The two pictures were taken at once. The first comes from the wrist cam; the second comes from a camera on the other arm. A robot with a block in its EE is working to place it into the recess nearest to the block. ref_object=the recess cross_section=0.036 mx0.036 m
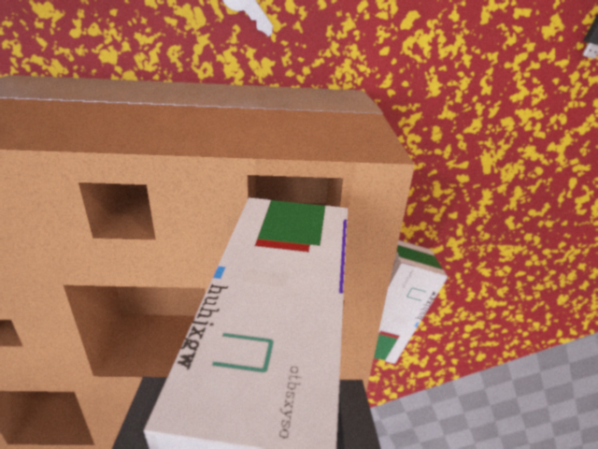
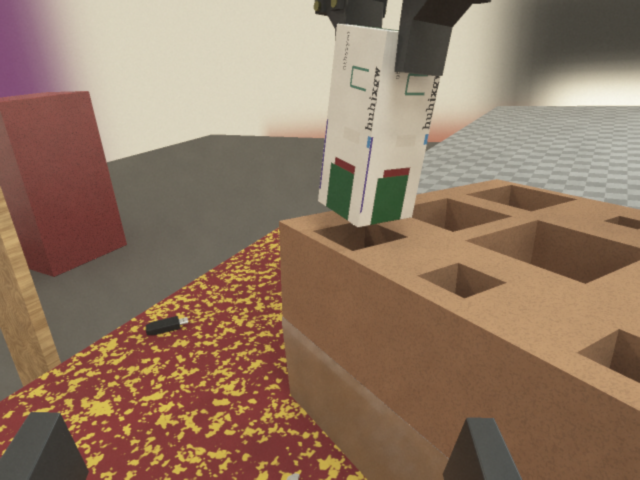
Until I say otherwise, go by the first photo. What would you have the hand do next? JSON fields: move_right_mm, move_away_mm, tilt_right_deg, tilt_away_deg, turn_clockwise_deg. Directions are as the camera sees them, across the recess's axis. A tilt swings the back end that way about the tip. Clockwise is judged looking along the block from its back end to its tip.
{"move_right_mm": -0.6, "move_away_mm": -3.3, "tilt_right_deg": 8, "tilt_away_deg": -2, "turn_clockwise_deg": 0}
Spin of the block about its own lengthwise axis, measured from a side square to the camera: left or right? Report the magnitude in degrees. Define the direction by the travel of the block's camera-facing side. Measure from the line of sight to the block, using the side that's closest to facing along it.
8° left
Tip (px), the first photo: [295, 242]
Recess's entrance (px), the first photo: [293, 217]
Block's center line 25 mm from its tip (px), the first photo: [285, 288]
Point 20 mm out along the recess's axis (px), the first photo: [294, 246]
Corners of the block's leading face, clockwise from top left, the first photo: [248, 197], [347, 207], [337, 283], [250, 272]
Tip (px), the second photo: [364, 209]
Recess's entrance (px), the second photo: [359, 233]
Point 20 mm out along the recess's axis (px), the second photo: [360, 196]
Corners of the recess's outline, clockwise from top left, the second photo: [312, 231], [365, 219], [408, 237], [352, 251]
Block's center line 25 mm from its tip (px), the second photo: [371, 163]
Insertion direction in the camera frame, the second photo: [0.01, 0.94, 0.34]
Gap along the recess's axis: 13 mm
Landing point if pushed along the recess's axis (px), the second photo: [363, 232]
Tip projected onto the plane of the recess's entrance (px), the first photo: [295, 224]
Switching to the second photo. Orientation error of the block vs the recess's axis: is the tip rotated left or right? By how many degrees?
7° left
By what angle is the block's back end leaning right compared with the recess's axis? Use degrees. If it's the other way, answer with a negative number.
7
